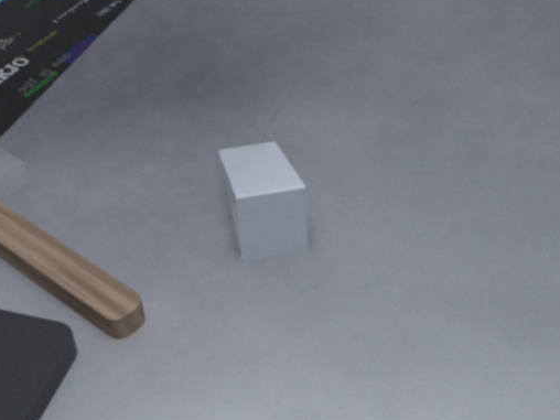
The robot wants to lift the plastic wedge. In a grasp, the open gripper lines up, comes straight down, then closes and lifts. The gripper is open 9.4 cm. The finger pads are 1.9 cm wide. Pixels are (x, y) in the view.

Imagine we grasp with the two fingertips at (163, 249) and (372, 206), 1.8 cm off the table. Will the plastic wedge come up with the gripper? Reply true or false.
true
